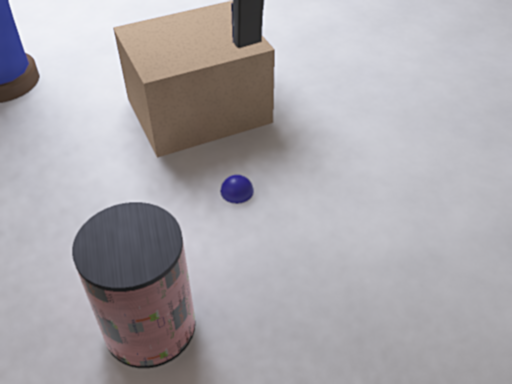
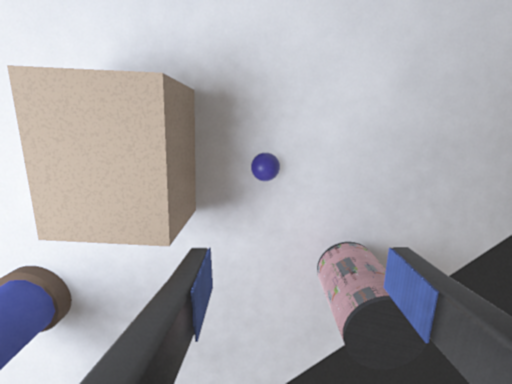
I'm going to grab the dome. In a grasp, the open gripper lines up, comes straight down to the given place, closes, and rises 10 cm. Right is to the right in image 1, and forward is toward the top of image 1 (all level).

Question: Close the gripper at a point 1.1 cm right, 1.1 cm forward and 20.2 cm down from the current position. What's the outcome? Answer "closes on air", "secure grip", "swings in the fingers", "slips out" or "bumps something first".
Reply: bumps something first
